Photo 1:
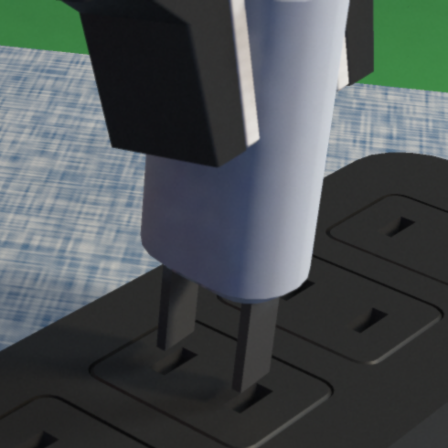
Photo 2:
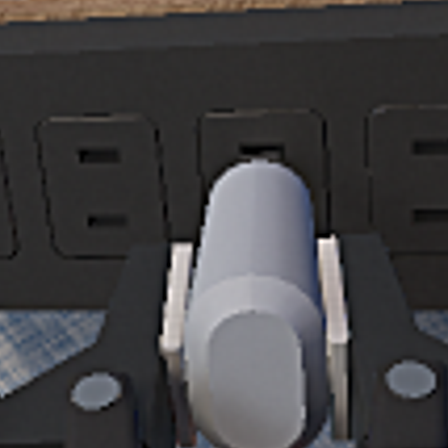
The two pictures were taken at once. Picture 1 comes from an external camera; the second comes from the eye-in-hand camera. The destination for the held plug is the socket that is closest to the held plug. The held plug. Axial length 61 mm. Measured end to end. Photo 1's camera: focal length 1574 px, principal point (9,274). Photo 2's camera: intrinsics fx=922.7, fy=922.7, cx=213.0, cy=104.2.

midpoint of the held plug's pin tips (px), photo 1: (212,361)
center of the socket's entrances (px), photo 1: (210,379)
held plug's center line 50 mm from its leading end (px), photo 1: (248,25)
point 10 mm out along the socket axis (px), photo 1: (217,315)
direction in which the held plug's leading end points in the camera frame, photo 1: [-0.01, 0.81, 0.58]
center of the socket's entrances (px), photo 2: (264,186)
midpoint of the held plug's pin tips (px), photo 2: (262,193)
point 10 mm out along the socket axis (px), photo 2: (258,210)
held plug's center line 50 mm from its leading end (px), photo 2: (258,335)
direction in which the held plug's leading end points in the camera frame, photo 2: [0.06, -0.24, 0.97]
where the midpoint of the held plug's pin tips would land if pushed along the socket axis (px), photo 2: (264,186)
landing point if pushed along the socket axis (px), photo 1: (210,379)
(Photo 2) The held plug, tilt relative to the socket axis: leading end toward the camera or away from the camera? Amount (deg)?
away, 5°
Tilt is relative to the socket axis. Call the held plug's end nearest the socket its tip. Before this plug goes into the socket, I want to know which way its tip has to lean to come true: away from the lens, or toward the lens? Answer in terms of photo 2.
Toward the lens
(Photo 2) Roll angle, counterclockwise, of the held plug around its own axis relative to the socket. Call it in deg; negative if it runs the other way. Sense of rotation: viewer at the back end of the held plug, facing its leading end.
0
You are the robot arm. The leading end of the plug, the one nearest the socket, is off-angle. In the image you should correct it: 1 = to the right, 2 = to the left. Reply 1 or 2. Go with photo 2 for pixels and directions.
1
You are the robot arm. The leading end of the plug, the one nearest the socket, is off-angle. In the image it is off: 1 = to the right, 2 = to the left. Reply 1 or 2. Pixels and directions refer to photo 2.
2
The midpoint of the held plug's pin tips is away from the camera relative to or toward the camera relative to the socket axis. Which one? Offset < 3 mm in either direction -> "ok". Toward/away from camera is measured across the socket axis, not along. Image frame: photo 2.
ok
